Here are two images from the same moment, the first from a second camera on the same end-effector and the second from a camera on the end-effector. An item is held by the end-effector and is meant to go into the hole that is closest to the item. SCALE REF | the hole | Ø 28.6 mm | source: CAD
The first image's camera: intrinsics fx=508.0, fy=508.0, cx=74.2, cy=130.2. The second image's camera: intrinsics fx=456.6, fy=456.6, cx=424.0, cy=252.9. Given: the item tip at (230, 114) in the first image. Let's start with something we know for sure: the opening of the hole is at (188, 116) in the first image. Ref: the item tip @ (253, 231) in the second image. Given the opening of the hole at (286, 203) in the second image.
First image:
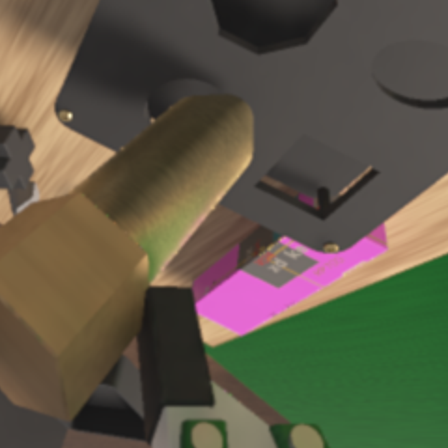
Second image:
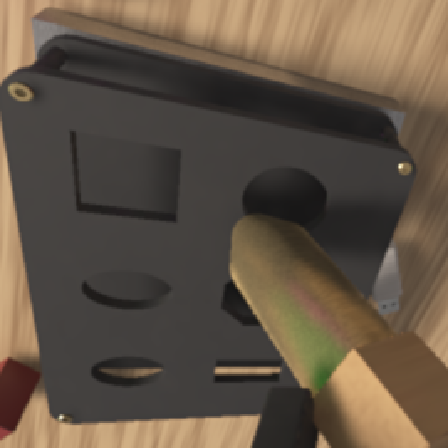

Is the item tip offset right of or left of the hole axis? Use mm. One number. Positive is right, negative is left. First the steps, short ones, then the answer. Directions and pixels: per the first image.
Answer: Tip at (230, 114), hole at (188, 116)
Gap along the axis ≈ 4.1 mm
Pushed straight in, it lands at (231, 107)
Its miss has a component of 41.1 px right
Scale that way ≈ 3.22 px/mm
Offset = 41.1 / 3.22 = 12.8 mm
So: 12.8

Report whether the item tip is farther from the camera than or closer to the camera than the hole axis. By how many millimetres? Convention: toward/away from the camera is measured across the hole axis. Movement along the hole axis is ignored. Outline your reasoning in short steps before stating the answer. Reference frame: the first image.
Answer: The first image: tip at (230, 114), hole at (188, 116)
The second image: tip at (253, 231), hole at (286, 203)
Let g be the gap along the axis, d the offset away from the first image's camera, and s the offset to the right in the first image
s ≈ 12.8 mm
In the first image it looks -3.1 mm out along the axis: 0.57 g + 0.82 d - 0.05 s = -3.1
In the second image it looks 8.6 mm out along the axis: 0.55 g - 0.83 d + 0.12 s = 8.6
Solving: g = 4.1 mm, d = -5.8 mm
So: 5.8 mm closer

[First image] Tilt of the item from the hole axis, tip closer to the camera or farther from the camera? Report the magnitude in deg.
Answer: 3 deg farther

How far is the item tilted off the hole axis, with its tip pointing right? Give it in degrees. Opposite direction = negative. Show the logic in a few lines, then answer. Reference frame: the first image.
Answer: Tip at (230, 114)
50 mm back along its center line: (144, 201)
If it were straight, that would be at (219, 234)
The difference has a component of 79.4 px left
At about 4.31 px/mm, that's 79.4 / 4.31 = 18.4 mm
Its rear end leans asin(18.4 / 50) = 22° that way, so its tip points right
So: 22
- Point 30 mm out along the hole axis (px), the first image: (175, 176)
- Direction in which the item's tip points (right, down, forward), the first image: [0.62, -0.44, 0.65]
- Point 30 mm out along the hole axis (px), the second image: (292, 259)
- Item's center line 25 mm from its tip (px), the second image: (285, 273)
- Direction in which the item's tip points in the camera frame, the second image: [-0.61, -0.55, 0.57]
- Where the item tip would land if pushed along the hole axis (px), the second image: (253, 224)

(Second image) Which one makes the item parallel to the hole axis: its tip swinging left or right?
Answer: Right

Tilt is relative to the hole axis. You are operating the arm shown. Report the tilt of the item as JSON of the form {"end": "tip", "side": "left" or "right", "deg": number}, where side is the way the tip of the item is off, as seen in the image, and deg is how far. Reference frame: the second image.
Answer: {"end": "tip", "side": "left", "deg": 22}
